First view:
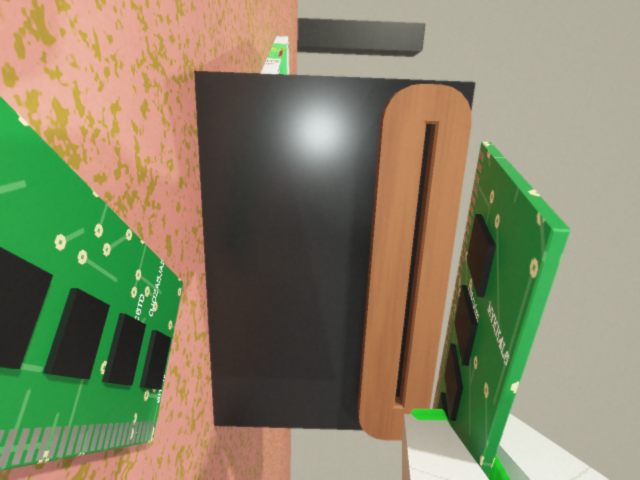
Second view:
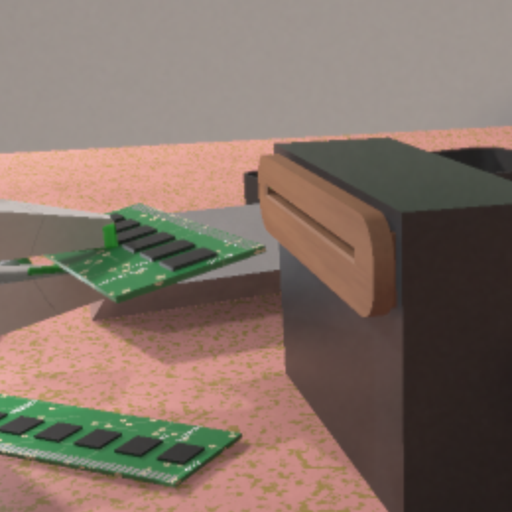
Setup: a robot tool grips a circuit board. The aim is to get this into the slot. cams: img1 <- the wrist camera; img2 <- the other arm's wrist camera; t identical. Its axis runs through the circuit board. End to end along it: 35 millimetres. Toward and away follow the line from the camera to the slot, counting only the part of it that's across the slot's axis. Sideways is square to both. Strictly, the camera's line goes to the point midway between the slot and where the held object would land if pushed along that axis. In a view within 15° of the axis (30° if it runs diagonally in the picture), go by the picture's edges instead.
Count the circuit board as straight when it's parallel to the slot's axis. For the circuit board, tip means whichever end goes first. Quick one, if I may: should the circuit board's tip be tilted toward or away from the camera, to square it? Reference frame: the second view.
Toward
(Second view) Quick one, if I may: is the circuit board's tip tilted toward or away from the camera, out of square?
Away
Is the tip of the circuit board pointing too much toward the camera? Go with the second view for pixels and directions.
No
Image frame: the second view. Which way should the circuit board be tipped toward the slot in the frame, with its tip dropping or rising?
dropping
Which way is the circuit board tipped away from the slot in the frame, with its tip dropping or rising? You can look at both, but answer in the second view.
rising
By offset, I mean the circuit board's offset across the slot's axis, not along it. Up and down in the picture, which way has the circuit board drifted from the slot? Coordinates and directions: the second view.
Up
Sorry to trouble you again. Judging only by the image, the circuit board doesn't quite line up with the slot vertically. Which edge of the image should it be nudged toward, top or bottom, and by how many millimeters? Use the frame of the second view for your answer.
Bottom, 0.7 mm
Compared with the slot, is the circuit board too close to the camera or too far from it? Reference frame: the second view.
Too close
